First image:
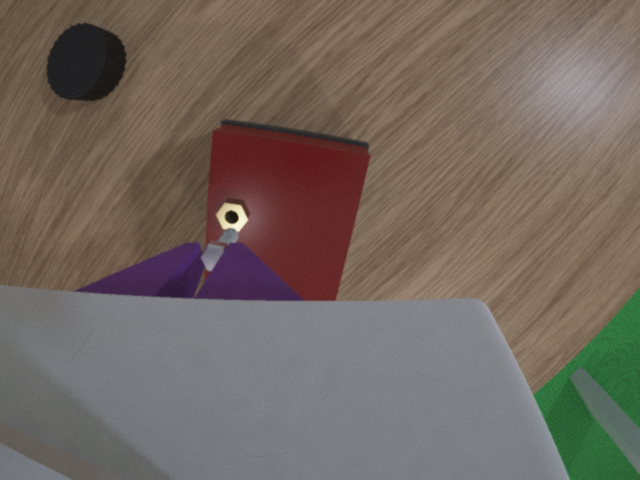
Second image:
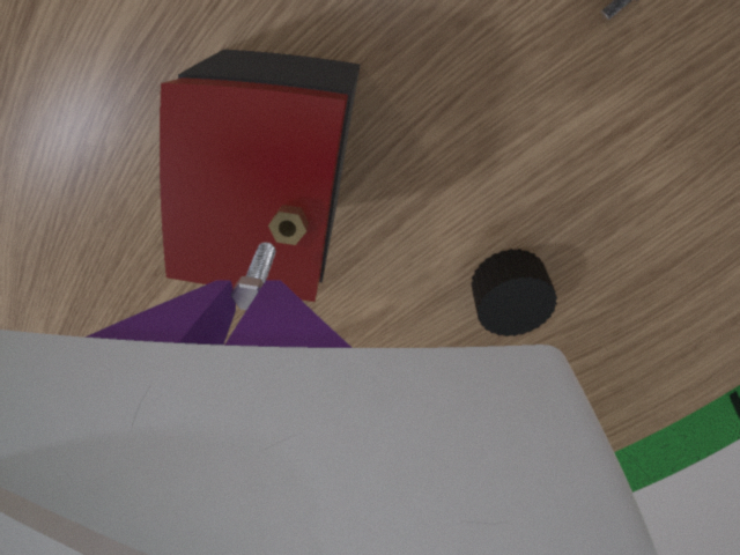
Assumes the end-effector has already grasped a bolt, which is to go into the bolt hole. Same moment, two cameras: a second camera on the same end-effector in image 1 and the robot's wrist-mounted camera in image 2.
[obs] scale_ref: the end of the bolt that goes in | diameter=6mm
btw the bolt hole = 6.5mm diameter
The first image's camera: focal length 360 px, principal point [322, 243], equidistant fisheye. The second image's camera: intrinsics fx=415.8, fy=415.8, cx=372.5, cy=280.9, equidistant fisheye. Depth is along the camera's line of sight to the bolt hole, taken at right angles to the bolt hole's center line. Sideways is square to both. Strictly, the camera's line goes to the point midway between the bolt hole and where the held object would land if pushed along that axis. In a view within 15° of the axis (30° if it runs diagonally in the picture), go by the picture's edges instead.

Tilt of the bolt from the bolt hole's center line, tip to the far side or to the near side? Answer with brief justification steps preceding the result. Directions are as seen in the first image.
If it were straight, the bolt would be seen about 29° from end-on
It's seen about 23° from end-on
Its tail end leans 29 - 23 = 6° to the near side, so its tip points to the far side
Answer: far side
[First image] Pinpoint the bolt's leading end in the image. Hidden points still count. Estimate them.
[231, 234]
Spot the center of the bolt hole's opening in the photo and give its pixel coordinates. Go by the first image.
[231, 217]
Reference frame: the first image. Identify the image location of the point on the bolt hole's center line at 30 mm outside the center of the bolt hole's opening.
[212, 250]
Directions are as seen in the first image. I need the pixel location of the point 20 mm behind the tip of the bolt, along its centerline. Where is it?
[218, 254]
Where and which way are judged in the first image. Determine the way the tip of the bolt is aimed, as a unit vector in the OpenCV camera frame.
[-0.02, -0.35, 0.94]
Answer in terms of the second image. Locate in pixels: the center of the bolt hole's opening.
[287, 228]
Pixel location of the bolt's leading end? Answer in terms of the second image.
[266, 249]
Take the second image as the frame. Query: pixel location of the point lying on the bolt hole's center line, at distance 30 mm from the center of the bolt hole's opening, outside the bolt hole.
[268, 272]
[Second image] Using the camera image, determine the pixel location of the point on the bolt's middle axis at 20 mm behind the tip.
[251, 289]
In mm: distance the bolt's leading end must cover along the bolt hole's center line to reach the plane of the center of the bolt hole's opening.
16.2 mm
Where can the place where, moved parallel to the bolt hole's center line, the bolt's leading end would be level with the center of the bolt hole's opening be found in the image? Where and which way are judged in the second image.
[277, 228]
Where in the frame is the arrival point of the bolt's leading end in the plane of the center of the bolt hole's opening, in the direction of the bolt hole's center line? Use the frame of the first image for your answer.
[240, 217]
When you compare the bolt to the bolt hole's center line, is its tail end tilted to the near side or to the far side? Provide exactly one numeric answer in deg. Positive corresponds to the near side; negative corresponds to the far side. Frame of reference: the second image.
-6
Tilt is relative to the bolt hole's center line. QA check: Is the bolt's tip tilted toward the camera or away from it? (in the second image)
The tip is tilted 6° toward the camera.
